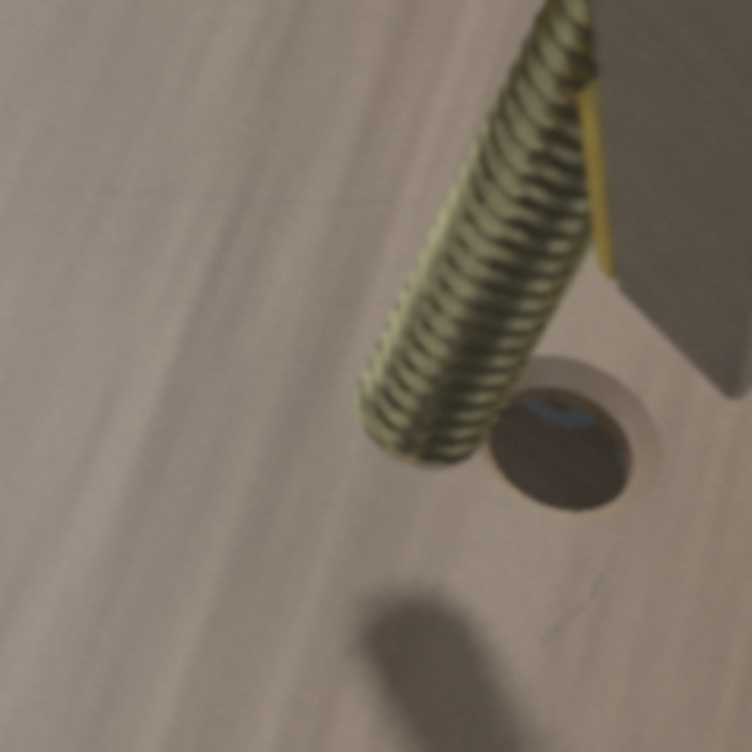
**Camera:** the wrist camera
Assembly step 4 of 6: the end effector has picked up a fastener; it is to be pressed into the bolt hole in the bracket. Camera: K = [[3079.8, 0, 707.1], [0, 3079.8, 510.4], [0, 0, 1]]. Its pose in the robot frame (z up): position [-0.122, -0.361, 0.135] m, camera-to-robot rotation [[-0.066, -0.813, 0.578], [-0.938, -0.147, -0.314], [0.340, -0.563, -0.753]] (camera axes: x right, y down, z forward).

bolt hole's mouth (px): (567, 435)
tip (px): (420, 414)
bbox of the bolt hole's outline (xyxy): [493, 373, 640, 499]
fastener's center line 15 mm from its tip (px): (534, 195)
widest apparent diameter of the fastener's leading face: 137 px
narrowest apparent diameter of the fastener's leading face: 105 px
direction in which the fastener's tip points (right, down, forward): [-0.36, 0.54, 0.76]
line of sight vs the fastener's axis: 39°
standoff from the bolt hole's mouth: 8.3 mm
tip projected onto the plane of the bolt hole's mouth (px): (369, 524)
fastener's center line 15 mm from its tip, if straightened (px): (526, 185)
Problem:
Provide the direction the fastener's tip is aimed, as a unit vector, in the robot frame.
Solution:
[0.03, 0.02, -1.00]
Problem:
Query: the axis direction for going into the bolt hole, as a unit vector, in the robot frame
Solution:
[0.00, 0.00, -1.00]
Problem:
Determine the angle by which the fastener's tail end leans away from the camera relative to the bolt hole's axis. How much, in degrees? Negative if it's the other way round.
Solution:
-1
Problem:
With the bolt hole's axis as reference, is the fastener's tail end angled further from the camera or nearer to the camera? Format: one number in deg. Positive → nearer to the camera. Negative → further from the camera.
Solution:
1
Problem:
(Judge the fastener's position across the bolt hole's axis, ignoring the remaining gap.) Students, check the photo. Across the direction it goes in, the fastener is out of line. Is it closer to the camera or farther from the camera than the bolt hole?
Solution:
Closer
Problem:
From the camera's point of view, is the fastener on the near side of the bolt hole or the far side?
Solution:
The near side.
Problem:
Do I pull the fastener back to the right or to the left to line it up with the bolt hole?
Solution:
right
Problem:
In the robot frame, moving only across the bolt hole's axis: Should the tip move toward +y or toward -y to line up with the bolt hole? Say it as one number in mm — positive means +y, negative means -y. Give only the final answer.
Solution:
-9.4
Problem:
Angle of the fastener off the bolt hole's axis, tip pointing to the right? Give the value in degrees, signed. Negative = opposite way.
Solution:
-2
